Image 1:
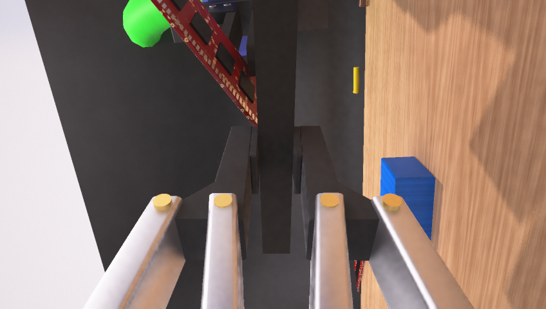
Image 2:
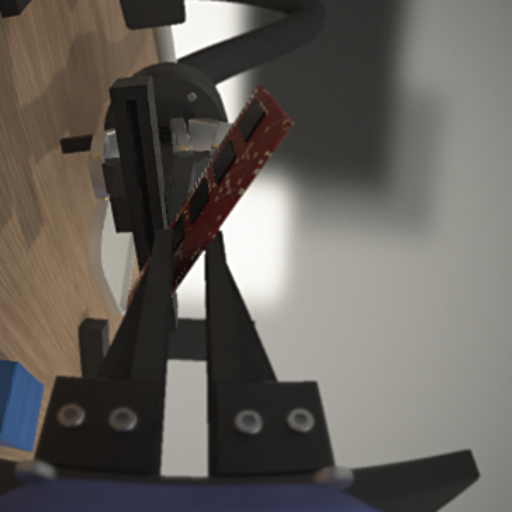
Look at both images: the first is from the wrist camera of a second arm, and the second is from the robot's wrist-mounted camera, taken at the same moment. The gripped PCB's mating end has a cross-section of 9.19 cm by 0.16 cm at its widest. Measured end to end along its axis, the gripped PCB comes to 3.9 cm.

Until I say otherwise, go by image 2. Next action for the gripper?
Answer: Roll the gripped PCB 33° counterclockwise, as seen from its back end. Move the gripped PCB 12.0 mm left and 13.2 mm farther from the camera. Then guide it straight in.

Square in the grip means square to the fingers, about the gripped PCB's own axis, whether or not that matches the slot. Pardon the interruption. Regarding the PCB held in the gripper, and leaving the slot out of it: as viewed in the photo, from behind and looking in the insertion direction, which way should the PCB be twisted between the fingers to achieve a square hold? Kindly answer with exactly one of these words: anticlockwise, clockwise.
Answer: anticlockwise

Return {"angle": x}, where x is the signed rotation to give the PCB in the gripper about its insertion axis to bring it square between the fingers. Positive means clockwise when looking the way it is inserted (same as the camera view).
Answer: {"angle": -28}
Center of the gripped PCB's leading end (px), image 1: [235, 100]
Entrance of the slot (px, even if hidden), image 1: [274, 126]
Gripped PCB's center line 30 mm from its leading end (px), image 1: [240, 67]
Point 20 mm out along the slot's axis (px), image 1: [274, 101]
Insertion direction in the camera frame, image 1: [-0.02, 0.61, -0.79]
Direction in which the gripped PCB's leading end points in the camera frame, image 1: [-0.01, 0.61, -0.79]
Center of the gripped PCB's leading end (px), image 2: [186, 201]
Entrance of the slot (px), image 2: [148, 229]
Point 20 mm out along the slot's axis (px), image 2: [143, 262]
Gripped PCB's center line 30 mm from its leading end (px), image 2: [186, 252]
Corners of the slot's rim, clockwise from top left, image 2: [125, 102], [136, 101], [166, 321], [158, 321]
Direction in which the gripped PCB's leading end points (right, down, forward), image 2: [0.02, -0.61, 0.80]
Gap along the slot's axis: 0.7 mm
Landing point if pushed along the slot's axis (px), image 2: [186, 200]
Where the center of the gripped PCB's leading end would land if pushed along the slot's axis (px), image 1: [234, 101]

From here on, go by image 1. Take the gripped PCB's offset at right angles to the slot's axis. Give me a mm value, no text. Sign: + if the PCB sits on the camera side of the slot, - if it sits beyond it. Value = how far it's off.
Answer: 8.9

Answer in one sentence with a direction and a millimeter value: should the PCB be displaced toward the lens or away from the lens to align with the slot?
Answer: It should be displaced 8.9 mm away from the lens.
